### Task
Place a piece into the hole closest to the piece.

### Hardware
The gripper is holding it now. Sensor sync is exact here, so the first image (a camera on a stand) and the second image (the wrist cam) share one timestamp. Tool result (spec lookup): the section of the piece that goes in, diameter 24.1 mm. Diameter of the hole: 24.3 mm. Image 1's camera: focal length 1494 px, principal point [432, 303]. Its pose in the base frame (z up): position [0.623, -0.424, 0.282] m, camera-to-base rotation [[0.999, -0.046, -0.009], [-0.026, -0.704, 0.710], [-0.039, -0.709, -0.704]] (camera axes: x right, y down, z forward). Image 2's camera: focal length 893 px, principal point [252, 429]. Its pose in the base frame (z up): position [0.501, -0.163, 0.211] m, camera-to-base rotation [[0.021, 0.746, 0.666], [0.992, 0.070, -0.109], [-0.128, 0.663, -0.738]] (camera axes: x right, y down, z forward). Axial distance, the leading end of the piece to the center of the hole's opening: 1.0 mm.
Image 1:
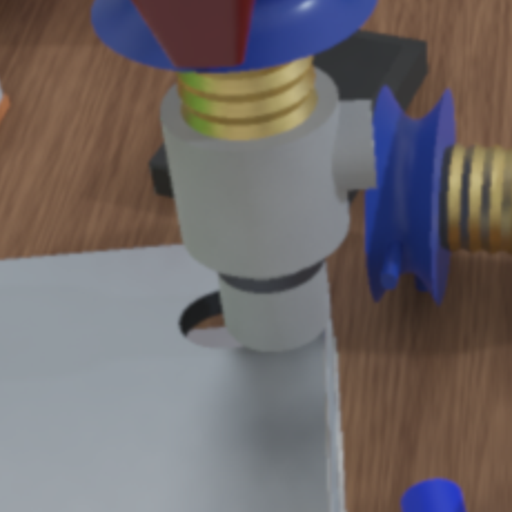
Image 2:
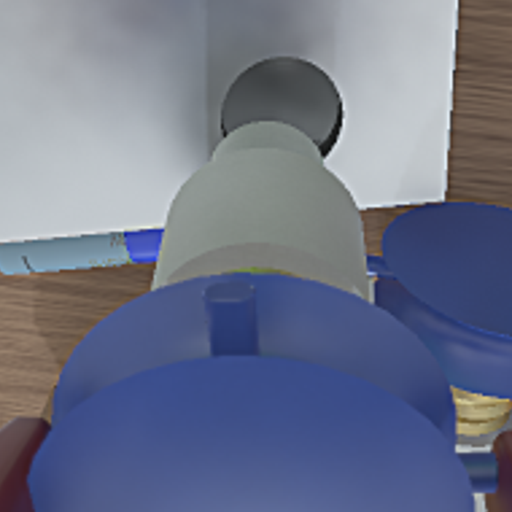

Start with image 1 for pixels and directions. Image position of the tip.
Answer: [278, 318]
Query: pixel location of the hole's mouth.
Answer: [231, 317]
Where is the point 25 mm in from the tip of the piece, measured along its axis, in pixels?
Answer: [266, 231]
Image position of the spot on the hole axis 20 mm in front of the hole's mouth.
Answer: [219, 244]
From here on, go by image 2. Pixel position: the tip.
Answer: [267, 175]
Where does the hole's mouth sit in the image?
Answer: [281, 119]
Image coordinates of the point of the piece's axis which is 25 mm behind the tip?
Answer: [263, 237]
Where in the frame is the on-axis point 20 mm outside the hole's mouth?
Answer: [289, 163]
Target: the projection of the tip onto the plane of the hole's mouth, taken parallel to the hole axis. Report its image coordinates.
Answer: [266, 173]
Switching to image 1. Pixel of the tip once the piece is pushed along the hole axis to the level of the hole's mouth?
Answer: [278, 322]
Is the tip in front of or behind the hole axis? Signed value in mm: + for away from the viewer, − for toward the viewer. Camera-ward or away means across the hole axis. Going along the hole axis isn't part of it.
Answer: -4.9
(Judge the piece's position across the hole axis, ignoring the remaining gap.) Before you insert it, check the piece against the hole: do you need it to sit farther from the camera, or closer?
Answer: Farther
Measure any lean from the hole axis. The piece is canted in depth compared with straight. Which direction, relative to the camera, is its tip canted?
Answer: Away from the camera
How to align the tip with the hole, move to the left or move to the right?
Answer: left
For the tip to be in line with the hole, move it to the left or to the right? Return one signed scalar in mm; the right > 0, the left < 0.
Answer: -10.6
